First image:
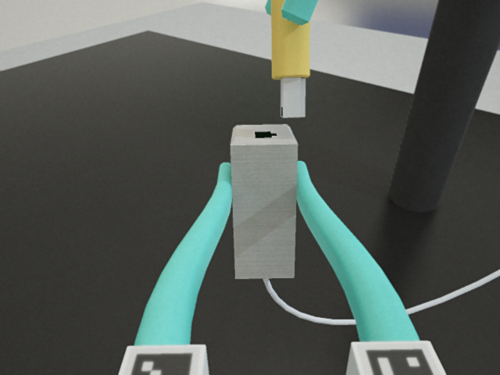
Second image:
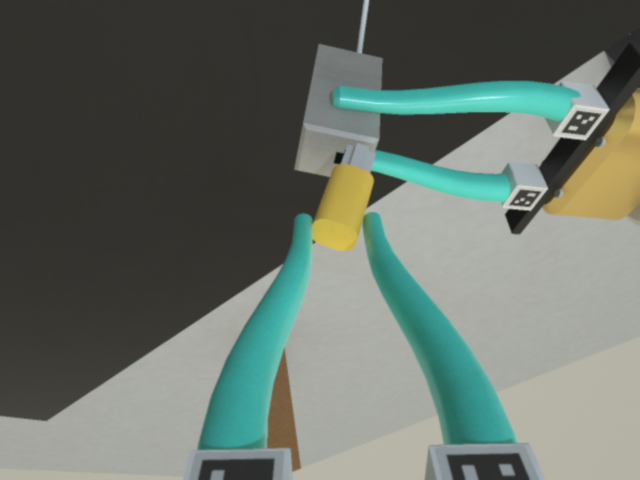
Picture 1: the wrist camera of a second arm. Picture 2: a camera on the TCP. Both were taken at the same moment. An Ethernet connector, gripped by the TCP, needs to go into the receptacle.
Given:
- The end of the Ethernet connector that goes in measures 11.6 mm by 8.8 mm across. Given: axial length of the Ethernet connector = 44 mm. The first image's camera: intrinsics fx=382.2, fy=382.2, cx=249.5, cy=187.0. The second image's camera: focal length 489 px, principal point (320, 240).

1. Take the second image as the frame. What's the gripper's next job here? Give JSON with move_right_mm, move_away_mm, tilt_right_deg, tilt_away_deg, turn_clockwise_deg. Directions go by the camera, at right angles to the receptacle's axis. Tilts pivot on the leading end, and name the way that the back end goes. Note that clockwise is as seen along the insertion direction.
{"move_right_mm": -4.6, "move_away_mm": 10.2, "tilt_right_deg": 9, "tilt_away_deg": 1, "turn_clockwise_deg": 0}
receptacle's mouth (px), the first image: (263, 134)
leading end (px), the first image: (290, 117)
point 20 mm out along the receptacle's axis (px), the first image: (262, 84)
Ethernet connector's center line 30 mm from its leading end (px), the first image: (290, 37)
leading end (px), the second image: (360, 154)
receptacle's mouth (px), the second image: (348, 160)
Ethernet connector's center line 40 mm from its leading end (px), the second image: (336, 226)
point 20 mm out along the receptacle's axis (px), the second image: (345, 193)
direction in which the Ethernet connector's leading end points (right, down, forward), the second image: [0.26, -0.74, 0.63]
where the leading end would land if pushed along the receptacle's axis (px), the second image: (360, 142)
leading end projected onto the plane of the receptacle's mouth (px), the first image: (290, 135)
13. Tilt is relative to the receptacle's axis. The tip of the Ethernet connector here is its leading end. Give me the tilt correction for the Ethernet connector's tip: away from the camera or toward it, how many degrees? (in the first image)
Away from the camera, 9°
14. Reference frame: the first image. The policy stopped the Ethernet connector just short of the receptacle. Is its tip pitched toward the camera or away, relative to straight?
Its tip is pitched toward the camera.
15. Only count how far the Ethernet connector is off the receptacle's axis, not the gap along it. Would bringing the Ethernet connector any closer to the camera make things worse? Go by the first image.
Yes
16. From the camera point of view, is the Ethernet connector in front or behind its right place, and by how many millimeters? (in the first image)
In front, 2.1 mm
